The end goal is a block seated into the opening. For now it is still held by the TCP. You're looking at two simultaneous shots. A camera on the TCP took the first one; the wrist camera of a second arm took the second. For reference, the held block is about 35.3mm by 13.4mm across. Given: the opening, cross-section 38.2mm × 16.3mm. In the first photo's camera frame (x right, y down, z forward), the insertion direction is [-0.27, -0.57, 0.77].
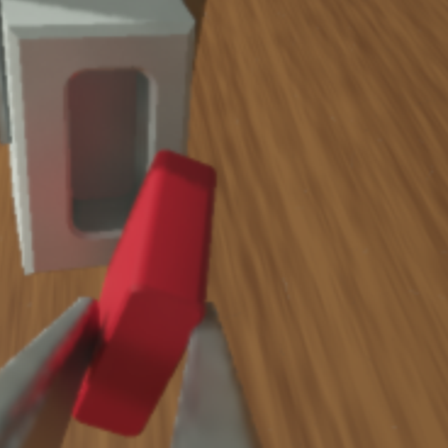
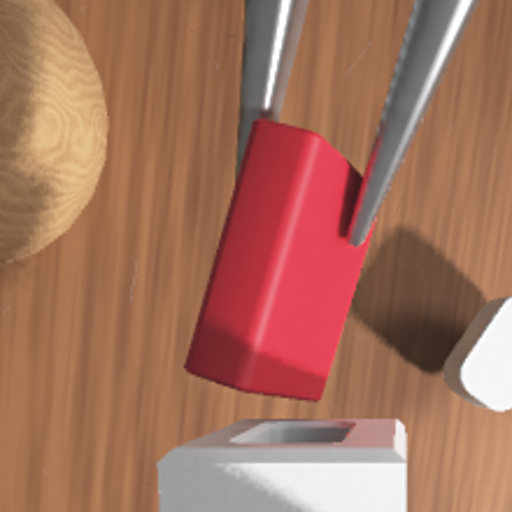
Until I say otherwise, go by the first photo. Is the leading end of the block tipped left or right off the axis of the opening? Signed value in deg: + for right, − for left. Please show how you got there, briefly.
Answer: Leading end at [160, 222]
30 mm back along its center line: [144, 314]
If it were straight, that would be at [194, 311]
The difference has a component of 48.6 px left
At about 5.46 px/mm, that's 48.6 / 5.46 = 8.9 mm
Its tail end leans asin(8.9 / 30) = 17° that way, so its leading end points right
Answer: 17
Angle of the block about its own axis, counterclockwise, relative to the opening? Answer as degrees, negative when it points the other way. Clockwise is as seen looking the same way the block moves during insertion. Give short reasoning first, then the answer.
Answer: Across its leading end, its midline runs from [134, 212] to [186, 231]
Matched to the opening, that would run from [132, 219] to [188, 224]
So it's rolled about 18° clockwise
Answer: -18
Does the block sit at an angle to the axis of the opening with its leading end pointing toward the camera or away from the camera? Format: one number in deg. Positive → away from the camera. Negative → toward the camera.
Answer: 5
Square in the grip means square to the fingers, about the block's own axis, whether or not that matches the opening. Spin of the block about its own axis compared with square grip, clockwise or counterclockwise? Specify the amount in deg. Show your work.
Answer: Across its leading end, its midline runs from [134, 212] to [186, 231]
Square in the fingers, that would run from [132, 221] to [188, 222]
So it's rolled about 22° clockwise
Answer: Clockwise, 22 degrees
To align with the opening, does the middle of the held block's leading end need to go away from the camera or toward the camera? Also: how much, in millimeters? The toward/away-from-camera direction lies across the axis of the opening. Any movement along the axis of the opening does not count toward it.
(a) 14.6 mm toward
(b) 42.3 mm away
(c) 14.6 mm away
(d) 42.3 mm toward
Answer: a
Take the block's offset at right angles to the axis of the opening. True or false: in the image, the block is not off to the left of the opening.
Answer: True
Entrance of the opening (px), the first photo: [110, 158]
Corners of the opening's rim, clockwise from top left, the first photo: [68, 74], [151, 70], [147, 230], [73, 237]
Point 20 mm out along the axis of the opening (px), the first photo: [128, 210]
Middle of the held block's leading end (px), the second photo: [257, 388]
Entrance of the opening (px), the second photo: [299, 430]
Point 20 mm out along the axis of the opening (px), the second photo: [297, 316]
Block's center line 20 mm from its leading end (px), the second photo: [287, 286]
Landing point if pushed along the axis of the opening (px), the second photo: [258, 424]
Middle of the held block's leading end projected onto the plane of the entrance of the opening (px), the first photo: [153, 204]
